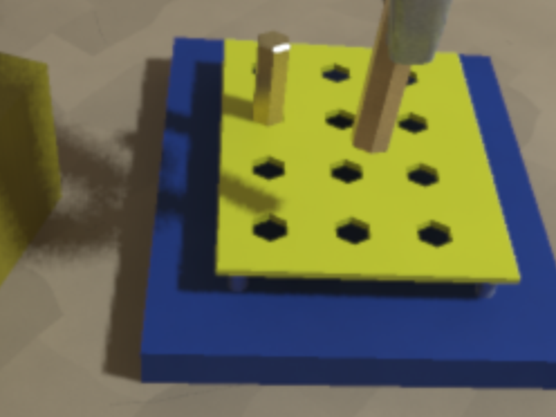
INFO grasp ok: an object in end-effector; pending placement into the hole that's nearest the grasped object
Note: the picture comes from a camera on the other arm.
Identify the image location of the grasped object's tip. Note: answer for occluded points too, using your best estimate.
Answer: (368, 145)

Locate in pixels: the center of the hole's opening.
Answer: (353, 230)

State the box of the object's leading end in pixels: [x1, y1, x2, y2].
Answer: [352, 137, 384, 154]

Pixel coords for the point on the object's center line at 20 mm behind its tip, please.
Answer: (389, 67)

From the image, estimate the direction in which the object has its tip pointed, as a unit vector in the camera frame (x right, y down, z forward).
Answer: [-0.21, 0.83, 0.51]

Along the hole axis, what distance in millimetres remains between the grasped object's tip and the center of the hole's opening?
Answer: 27 mm

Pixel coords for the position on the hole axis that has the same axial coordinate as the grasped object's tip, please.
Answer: (368, 148)

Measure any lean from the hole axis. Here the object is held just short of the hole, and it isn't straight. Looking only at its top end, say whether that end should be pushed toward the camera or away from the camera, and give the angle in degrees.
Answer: Toward the camera, 12°

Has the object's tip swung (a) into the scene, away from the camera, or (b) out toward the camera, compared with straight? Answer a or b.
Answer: b

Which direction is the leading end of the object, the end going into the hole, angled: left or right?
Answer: left

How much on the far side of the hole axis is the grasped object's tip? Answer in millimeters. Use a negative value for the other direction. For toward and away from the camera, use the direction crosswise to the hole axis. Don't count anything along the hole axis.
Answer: 1

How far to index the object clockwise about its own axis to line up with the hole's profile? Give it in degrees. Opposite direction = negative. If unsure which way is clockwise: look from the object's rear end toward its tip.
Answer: -2

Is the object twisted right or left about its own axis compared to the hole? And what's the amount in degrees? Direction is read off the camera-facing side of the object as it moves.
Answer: Left, 2 degrees
